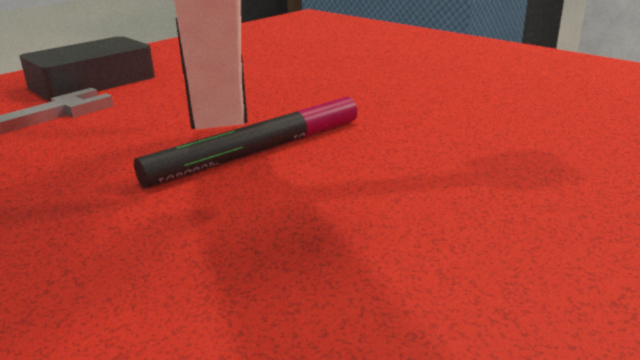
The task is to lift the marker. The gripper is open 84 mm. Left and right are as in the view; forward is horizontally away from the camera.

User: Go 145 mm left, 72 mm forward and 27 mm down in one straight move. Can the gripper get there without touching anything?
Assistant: No.
